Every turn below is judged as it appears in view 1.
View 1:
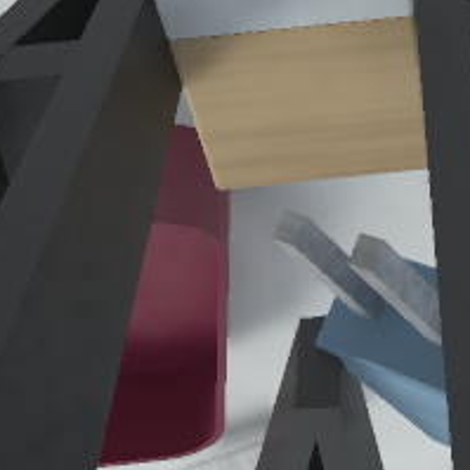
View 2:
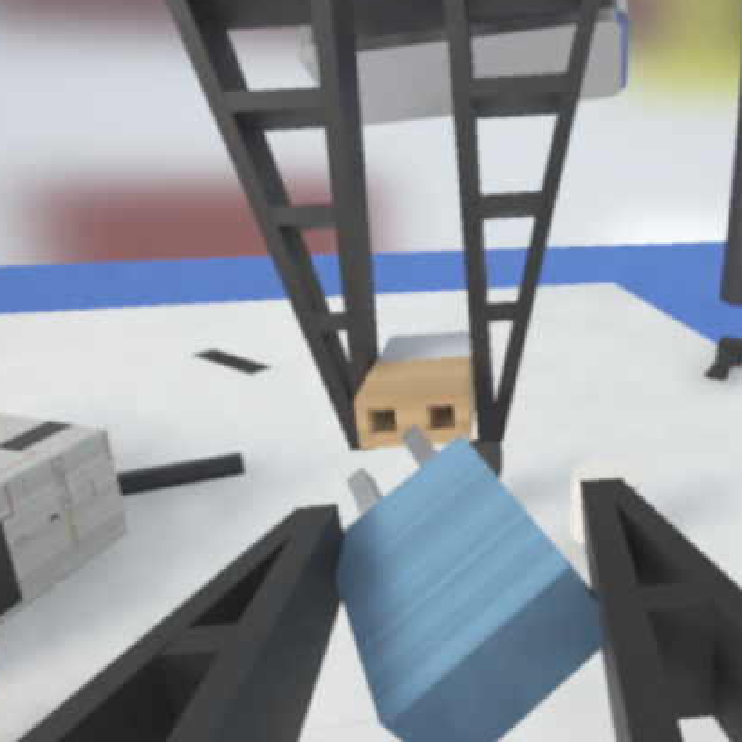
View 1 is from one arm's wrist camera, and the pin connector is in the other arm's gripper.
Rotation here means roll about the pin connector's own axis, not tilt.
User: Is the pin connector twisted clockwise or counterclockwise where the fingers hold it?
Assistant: clockwise
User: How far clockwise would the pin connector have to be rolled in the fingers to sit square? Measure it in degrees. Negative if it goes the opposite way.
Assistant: -28
